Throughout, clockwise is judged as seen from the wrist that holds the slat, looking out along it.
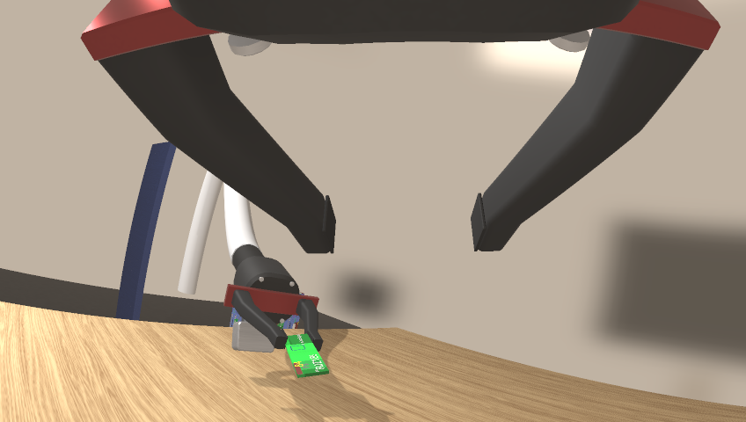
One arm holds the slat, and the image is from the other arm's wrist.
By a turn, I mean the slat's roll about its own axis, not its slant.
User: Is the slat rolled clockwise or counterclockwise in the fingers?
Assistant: clockwise
